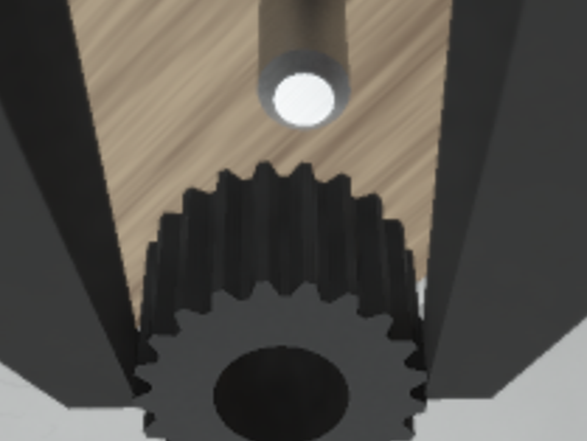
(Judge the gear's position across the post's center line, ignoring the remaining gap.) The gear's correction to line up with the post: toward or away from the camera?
Away
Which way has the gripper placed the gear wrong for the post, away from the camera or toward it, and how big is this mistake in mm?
Toward the camera, 1.9 mm.
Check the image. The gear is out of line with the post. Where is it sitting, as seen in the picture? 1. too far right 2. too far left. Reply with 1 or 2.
2
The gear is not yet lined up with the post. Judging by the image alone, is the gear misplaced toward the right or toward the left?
Toward the left
